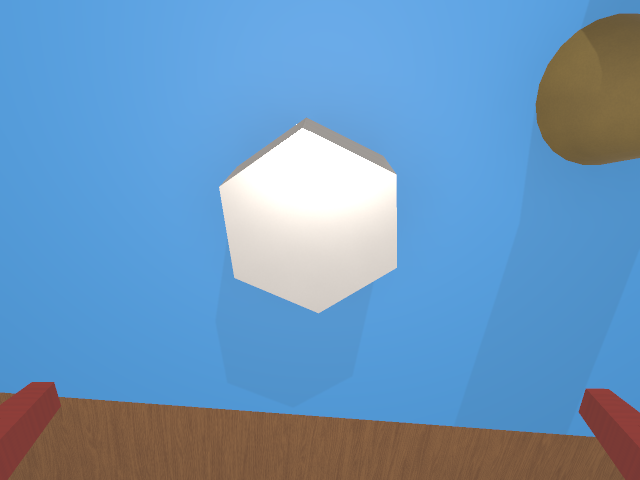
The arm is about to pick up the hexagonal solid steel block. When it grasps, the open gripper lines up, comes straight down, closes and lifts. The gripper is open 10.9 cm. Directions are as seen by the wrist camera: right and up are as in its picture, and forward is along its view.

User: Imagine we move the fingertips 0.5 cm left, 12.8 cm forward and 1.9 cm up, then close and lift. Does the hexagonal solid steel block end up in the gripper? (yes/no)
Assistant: no

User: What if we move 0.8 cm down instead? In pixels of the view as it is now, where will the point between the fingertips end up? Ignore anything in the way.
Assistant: [319, 433]

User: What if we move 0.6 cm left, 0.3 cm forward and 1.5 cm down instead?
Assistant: [293, 464]
